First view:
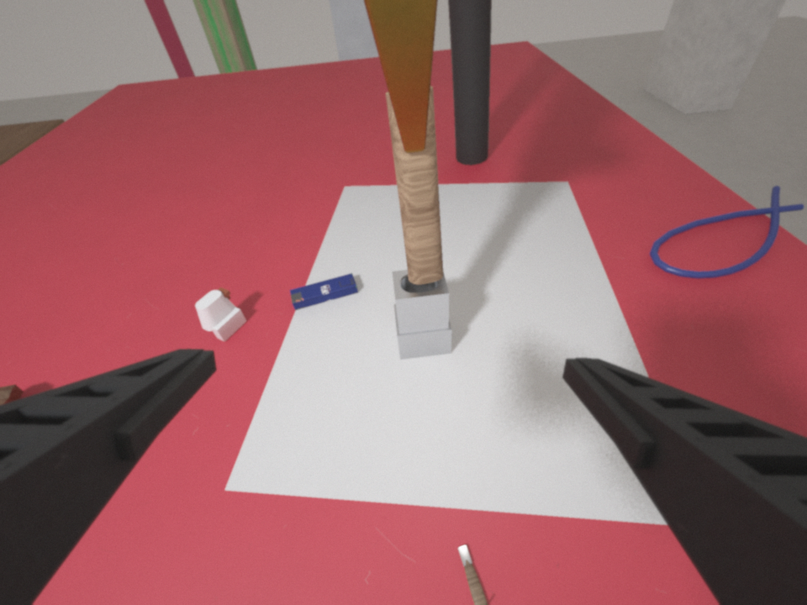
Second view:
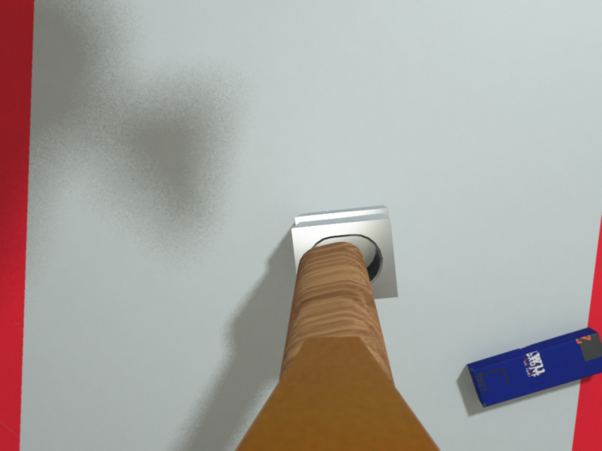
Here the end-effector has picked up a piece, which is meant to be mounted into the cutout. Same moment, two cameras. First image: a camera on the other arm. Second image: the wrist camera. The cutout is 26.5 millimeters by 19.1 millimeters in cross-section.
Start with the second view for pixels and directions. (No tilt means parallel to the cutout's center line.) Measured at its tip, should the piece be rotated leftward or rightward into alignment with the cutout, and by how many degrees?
Rightward, 2°
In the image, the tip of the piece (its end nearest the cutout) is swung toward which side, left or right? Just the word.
left
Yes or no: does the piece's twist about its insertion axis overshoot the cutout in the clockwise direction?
No
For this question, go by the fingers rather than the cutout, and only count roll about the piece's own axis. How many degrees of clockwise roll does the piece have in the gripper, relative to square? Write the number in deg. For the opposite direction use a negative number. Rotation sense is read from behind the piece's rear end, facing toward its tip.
-12
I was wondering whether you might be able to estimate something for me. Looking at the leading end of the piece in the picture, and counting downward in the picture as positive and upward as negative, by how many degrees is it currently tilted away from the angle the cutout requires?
-9°
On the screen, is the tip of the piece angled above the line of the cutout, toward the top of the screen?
Yes
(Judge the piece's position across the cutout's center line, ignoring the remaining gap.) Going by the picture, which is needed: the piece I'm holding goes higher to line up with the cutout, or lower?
higher
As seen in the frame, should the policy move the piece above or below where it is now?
Above
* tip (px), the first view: [425, 276]
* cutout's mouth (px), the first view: [419, 281]
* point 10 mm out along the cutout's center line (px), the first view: [418, 271]
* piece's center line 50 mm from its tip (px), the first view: [419, 208]
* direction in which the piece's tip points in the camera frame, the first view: [0.11, 0.80, 0.60]
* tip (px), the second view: [331, 266]
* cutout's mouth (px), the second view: [344, 262]
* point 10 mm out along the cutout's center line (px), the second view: [344, 266]
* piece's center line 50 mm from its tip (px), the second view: [333, 322]
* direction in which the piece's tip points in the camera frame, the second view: [0.05, -0.23, 0.97]
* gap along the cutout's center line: 4.3 mm
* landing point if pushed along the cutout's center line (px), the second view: [332, 264]
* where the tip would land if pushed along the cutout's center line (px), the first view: [426, 280]
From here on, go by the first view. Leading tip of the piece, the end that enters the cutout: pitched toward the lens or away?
Toward the lens
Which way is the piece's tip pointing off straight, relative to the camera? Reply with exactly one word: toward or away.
toward
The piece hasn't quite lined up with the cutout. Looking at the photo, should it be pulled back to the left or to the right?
It should be pulled back to the left.
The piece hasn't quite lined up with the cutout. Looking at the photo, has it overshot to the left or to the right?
It has overshot to the right.
